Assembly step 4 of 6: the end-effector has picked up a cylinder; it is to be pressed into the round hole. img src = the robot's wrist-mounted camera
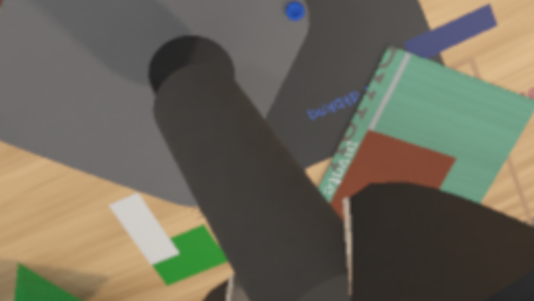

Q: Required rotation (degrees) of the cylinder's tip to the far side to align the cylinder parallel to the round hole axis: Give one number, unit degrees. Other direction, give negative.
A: 1
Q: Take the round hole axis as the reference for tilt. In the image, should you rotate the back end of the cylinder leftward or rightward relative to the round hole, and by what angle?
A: Leftward, 17°
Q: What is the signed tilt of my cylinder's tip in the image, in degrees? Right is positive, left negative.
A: -17°
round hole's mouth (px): (191, 75)
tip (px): (197, 104)
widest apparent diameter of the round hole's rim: 88 px
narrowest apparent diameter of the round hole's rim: 79 px
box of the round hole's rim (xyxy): [147, 35, 235, 114]
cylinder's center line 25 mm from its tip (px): (232, 160)
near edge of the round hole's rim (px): (193, 35)
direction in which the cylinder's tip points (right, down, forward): [-0.40, -0.38, 0.83]
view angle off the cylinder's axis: 33°
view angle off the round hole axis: 25°
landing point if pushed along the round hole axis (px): (198, 77)
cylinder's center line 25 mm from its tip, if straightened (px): (196, 161)
